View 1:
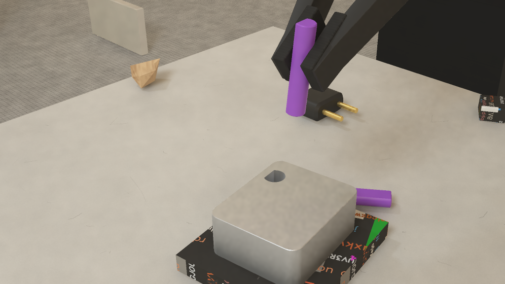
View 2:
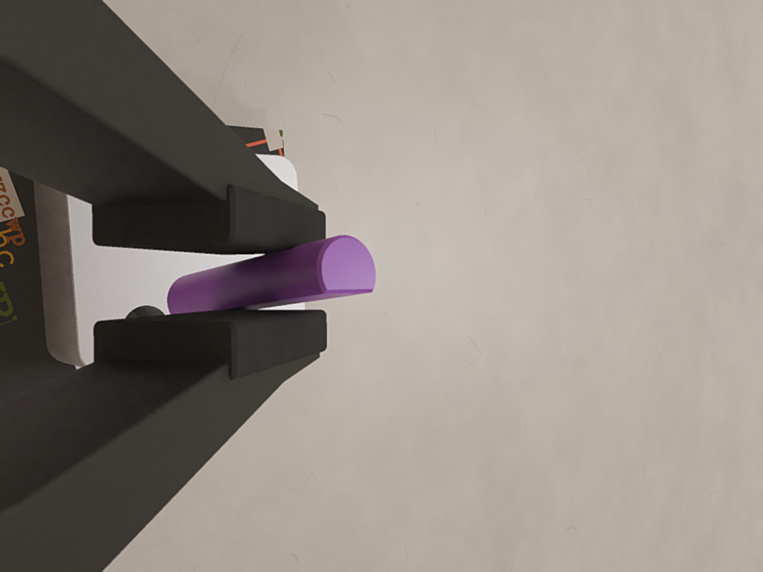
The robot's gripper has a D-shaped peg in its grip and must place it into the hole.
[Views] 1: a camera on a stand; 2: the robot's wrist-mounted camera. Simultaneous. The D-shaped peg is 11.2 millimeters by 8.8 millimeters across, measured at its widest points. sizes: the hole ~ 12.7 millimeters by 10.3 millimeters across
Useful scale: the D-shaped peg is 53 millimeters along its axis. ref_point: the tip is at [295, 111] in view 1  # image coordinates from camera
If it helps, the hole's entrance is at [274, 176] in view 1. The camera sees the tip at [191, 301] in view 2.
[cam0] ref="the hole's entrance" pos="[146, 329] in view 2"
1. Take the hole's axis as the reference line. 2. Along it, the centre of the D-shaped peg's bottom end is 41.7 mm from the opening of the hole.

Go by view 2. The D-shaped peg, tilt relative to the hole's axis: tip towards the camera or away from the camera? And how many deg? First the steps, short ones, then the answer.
Tip at [191, 301]
50 mm back along its center line: [338, 273]
If it were straight, that would be at [342, 307]
The difference has a component of 5.8 px towards the camera
At about 5.23 px/mm, that's 5.8 / 5.23 = 1.1 mm
Its rear end leans asin(1.1 / 50) = 1° that way, so its tip points away from the camera
=> 1 degree away

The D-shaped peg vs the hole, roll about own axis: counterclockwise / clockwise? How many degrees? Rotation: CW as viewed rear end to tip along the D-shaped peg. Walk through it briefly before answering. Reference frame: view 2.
Across its tip, its midline runs from [190, 282] to [192, 320]
Matched to the hole, that would run from [189, 282] to [194, 319]
So it's rolled about 4° clockwise
=> 4 degrees clockwise

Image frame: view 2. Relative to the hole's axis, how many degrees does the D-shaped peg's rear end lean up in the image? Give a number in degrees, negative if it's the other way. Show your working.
Tip at [191, 301]
50 mm back along its center line: [338, 273]
If it were straight, that would be at [342, 307]
The difference has a component of 33.5 px up in the image
At about 6.6 px/mm, that's 33.5 / 6.6 = 5.1 mm
Its rear end leans asin(5.1 / 50) = 6° that way, so its tip points down in the image
=> 6

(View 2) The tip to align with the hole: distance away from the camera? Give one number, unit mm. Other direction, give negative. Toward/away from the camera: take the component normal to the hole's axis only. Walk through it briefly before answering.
View 2: tip at [191, 301], hole at [146, 329]
View 1: tip at [295, 111], hole at [274, 176]
Let g be the gap along the axis, d the offset away from view 2's camera, and s the offset downward in view 2
s ≈ -7.4 mm
In view 2 it looks 8.0 mm out along the axis: 0.39 g + 0.92 d + 0.05 s = 8.0
In view 1 it looks 35.2 mm out along the axis: 0.83 g - 0.39 d + 0.39 s = 35.2
Solving: g = 41.8 mm, d = -8.6 mm
=> 8.6

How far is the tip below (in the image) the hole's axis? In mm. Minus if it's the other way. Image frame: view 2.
-7.4
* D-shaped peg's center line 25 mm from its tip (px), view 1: [300, 71]
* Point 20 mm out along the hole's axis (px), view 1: [274, 146]
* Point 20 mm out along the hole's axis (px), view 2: [180, 334]
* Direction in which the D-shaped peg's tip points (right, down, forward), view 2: [-0.65, 0.10, 0.75]
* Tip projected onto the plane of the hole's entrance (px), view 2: [116, 298]
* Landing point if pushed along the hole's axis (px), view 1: [293, 175]

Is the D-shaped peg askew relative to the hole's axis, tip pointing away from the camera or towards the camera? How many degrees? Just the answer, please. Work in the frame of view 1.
3 degrees away

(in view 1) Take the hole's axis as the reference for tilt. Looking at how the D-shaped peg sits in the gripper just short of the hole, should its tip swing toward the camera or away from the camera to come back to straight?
Its tip should swing 3° toward the camera.

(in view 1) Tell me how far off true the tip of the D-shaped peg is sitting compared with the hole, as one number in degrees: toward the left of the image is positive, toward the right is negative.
5°

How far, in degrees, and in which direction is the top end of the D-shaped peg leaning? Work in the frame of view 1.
5° to the right
